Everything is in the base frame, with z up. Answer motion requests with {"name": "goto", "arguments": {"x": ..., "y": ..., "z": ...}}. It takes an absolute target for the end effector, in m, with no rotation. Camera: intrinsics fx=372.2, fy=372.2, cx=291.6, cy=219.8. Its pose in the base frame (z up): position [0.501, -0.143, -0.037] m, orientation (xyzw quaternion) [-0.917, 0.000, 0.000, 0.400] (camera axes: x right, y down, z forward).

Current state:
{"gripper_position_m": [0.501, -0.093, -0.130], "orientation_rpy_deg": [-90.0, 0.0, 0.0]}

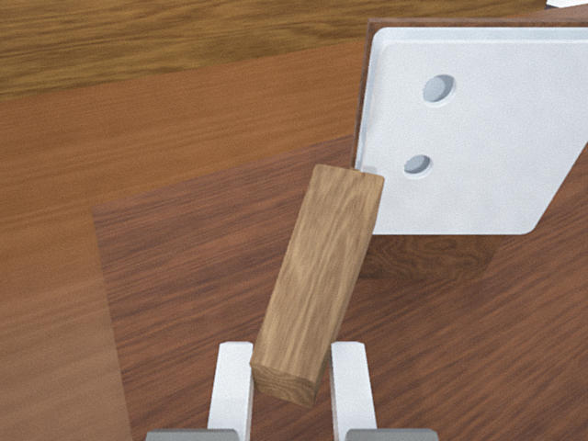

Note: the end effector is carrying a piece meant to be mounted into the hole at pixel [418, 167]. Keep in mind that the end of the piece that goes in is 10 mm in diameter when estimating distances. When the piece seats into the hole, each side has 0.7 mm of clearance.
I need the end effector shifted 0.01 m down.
{"name": "goto", "arguments": {"x": 0.501, "y": -0.093, "z": -0.140}}

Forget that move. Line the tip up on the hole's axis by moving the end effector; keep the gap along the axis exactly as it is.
{"name": "goto", "arguments": {"x": 0.528, "y": -0.093, "z": -0.128}}
